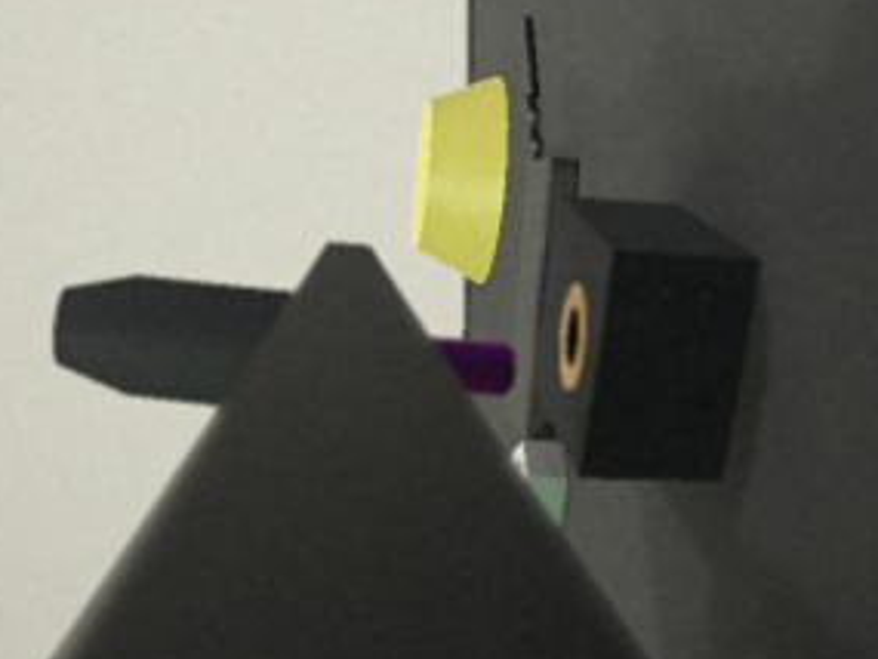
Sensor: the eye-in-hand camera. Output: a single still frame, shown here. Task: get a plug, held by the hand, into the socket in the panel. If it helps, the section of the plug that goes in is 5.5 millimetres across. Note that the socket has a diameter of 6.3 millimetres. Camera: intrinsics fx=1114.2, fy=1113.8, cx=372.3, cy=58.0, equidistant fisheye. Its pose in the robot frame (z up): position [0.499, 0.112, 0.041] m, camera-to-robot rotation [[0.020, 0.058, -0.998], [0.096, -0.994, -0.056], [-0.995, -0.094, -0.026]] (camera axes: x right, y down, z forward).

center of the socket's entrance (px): (572, 336)
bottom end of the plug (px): (512, 369)
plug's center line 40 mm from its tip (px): (97, 330)
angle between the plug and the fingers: 90 degrees
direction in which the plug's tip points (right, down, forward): [1.00, 0.09, 0.03]
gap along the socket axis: 7.0 mm
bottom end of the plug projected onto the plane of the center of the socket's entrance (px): (583, 373)
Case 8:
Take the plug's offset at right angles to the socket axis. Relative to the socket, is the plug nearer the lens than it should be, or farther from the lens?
Nearer
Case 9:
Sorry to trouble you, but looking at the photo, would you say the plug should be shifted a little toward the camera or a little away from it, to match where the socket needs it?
away
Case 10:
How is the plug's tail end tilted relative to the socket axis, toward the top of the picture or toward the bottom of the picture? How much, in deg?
0 degrees
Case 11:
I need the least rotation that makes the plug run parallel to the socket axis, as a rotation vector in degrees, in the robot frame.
[0, 0, 0]
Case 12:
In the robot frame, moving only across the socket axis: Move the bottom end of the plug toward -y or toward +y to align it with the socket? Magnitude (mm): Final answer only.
+y, 1.7 mm
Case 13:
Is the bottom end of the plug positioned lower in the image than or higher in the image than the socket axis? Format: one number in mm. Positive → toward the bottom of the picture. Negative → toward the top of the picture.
3.7
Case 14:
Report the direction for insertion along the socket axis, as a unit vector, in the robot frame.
[0.00, 0.00, -1.00]
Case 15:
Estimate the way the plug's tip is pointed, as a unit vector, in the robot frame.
[0.00, 0.00, -1.00]
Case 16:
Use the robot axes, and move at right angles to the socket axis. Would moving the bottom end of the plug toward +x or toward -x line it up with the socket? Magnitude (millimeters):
-x, 6.6 mm
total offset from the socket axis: 6.8 mm
